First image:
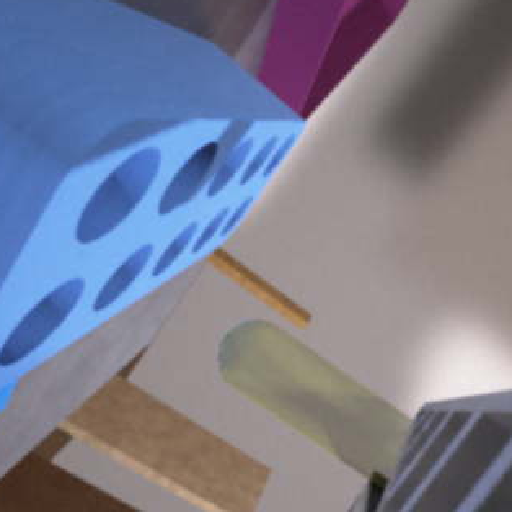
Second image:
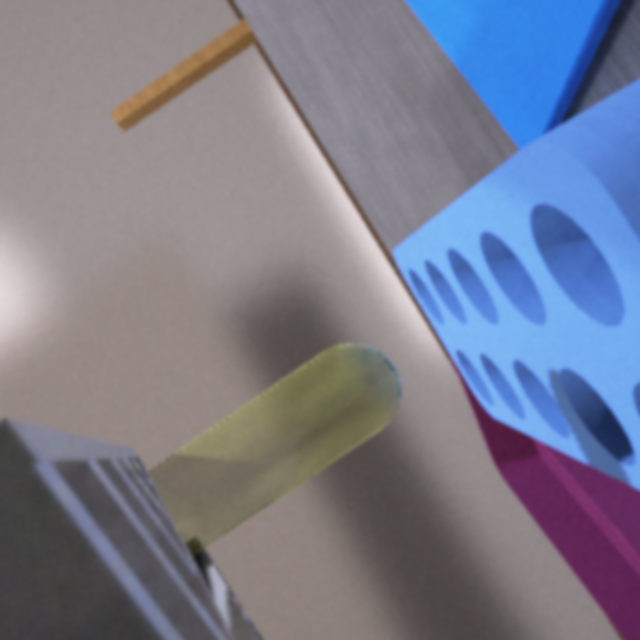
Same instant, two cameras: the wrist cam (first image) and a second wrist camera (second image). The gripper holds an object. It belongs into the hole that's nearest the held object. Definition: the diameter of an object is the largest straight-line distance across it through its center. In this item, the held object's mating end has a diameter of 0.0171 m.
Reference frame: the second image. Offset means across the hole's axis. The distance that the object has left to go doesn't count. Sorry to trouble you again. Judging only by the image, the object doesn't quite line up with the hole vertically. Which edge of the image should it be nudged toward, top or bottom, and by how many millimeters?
Top, 3 mm
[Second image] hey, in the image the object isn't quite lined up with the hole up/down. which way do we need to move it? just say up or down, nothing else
up
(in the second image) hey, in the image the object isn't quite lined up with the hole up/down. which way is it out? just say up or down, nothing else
down
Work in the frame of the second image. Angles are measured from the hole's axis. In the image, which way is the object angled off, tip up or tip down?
Tip up
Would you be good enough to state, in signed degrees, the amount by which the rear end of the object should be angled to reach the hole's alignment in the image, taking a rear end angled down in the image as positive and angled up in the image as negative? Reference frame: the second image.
-6°
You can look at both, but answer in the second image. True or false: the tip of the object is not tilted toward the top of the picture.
False
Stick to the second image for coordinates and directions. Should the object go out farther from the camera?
Yes
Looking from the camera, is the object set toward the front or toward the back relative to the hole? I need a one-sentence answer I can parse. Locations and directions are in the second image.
It is set toward the front.
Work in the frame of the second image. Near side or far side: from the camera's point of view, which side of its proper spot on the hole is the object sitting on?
Near side
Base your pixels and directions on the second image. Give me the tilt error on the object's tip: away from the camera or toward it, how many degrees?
Away from the camera, 8°
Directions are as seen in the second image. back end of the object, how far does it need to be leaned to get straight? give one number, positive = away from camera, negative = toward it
+8°
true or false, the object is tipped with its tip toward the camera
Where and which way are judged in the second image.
false
